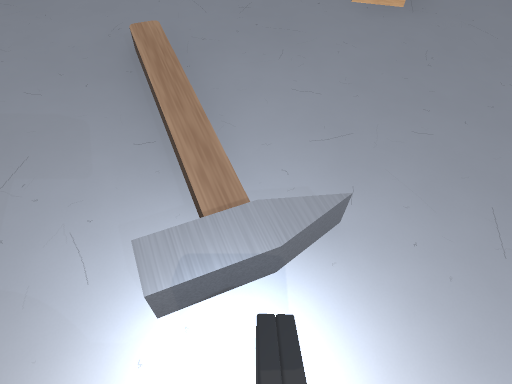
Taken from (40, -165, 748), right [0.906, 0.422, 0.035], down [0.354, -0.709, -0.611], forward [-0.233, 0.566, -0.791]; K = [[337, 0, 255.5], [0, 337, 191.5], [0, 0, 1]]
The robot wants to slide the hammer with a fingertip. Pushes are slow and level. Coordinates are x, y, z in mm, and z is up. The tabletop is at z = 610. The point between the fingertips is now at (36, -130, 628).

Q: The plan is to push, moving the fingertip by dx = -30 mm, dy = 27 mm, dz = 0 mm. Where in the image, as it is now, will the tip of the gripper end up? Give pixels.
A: (232, 233)

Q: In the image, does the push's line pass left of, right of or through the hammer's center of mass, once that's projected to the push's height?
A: Through it

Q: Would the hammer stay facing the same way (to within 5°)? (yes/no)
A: yes

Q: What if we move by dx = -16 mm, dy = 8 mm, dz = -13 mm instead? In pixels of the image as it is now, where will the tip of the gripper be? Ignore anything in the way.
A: (243, 301)

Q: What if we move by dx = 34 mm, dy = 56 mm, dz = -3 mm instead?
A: (400, 242)
